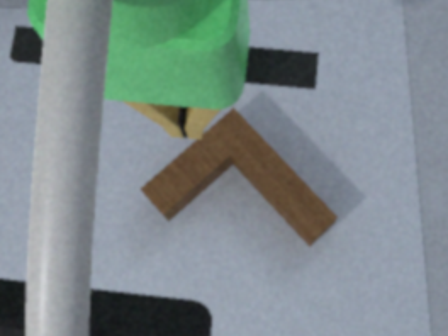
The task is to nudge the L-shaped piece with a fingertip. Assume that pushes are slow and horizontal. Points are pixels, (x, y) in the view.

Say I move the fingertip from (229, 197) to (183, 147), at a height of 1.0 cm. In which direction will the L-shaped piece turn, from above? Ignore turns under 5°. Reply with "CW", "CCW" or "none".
CW
